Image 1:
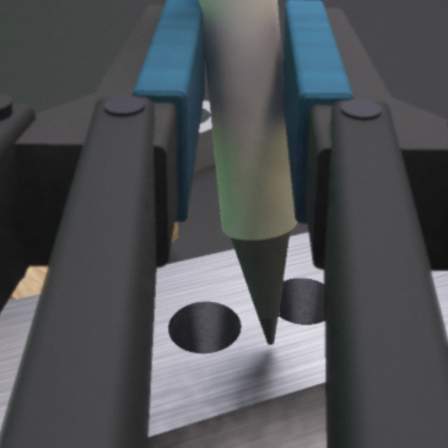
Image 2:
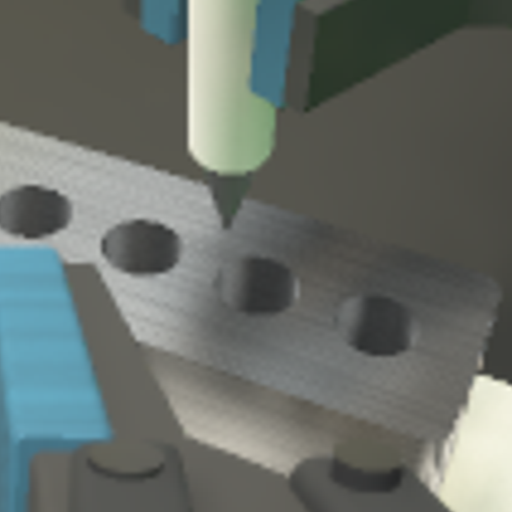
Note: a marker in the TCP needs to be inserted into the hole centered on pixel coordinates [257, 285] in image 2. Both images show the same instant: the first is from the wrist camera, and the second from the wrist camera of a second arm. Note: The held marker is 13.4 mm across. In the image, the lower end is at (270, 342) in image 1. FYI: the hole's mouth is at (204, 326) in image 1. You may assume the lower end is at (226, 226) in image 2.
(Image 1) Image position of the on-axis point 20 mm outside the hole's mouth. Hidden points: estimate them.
(204, 234)
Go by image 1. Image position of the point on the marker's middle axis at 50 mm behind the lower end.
(244, 71)
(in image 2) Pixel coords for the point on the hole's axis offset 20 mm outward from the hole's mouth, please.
(270, 188)
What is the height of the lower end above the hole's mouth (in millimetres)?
1.3 mm
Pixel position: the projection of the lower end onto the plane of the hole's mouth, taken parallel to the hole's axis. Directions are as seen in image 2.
(225, 233)
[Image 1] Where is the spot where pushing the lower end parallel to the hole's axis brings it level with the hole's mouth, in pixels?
(270, 348)
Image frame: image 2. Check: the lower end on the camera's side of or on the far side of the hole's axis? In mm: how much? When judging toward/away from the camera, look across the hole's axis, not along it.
Far side, 11.8 mm
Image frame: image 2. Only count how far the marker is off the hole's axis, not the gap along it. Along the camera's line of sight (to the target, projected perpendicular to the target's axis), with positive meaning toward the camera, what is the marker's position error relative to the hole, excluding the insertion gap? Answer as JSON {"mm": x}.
{"mm": -11.8}
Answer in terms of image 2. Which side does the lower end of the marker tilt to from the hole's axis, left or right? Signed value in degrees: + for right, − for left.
+2
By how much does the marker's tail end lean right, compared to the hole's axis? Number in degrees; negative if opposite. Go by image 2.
-2
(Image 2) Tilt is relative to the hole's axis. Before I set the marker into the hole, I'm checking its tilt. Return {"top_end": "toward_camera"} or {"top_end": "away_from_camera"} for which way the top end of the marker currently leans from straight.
{"top_end": "toward_camera"}
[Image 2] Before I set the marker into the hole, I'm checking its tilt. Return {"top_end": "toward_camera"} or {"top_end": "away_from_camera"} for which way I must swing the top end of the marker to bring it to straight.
{"top_end": "away_from_camera"}
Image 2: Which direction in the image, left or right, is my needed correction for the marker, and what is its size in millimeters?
Right, 6.4 mm
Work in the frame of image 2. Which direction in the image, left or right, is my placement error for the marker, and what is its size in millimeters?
Left, 6.4 mm
